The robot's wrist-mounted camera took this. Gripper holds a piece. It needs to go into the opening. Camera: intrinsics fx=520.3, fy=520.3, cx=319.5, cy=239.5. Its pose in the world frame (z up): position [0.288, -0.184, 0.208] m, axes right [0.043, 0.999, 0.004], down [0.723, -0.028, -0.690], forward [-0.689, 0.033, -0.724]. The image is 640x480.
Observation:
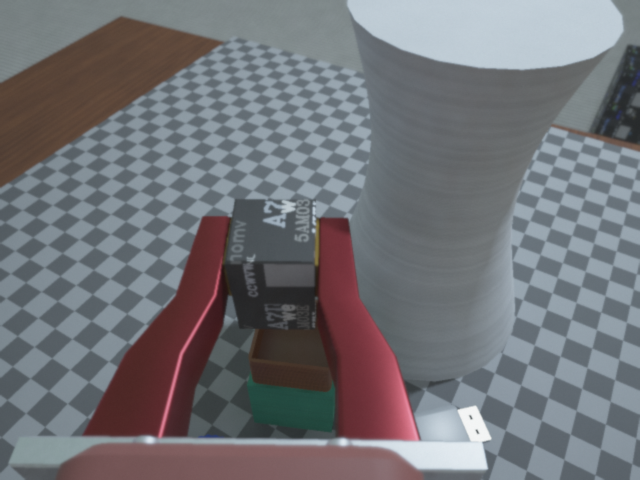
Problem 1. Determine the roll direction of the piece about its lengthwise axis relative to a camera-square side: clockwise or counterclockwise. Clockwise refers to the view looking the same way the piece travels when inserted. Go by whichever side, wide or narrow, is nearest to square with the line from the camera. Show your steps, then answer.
Across its lower end, its midline runs from (245, 298) to (313, 298)
Square to the camera, that would run from (245, 302) to (313, 294)
So it's rolled about 8° clockwise
Answer: Clockwise
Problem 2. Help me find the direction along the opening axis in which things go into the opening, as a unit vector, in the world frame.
[0.00, 0.00, -1.00]
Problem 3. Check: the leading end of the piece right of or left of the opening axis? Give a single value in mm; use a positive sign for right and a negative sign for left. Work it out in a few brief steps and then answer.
Lower end at (279, 298), opening at (295, 330)
Gap along the axis ≈ 26.1 mm
Pushed straight in, it lands at (283, 342)
Its miss has a component of 13.4 px left
Scale that way ≈ 2.76 px/mm
Offset = 13.4 / 2.76 = 4.9 mm
Answer: -4.9
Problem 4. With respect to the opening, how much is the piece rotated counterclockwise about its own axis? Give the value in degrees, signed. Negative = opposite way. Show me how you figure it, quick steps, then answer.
Across its lower end, its midline runs from (245, 298) to (313, 298)
Matched to the opening, that would run from (246, 294) to (313, 302)
So it's rolled about 7° counterclockwise
Answer: 7
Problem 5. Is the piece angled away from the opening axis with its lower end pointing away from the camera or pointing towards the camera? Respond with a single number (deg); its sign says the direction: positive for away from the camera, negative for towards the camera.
4
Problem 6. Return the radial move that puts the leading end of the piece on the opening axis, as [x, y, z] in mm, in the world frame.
[-5.1, 4.6, 0.0]
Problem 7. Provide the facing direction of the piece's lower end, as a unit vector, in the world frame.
[-0.07, 0.01, -1.00]
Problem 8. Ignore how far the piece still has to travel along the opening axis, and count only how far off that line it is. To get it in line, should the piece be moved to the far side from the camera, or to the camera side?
To the far side from the camera, 4.9 mm.
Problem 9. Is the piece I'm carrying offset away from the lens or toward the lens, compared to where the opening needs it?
It's offset toward the lens.
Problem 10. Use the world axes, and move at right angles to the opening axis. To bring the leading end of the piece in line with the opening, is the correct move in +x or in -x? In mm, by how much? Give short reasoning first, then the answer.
Move right ≈ 4.9 mm, along [-0.05, 1.00, 0.00]
Move away from the camera ≈ 4.9 mm, along [-1.00, -0.05, 0.00]
x: 4.9 × -0.05 + 4.9 × -1.0 = -5.1 mm
Answer: 5.1 mm -x
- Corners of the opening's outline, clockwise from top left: (267, 296), (336, 304), (328, 367), (251, 358)
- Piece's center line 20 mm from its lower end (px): (275, 261)
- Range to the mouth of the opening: 19.4 cm
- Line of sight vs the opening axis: 34 degrees
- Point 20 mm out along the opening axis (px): (294, 296)
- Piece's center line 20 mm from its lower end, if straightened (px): (276, 257)
